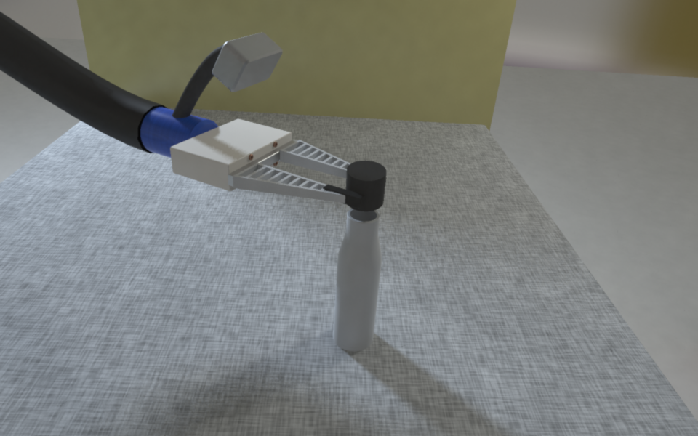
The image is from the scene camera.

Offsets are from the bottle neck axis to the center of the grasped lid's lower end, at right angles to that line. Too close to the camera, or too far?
Too far.
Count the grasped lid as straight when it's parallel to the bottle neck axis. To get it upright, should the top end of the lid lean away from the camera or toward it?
away
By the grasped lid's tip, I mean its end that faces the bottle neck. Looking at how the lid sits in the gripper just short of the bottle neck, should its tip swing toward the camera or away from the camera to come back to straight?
Its tip should swing 6° toward the camera.
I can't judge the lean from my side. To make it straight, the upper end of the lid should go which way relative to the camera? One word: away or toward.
away
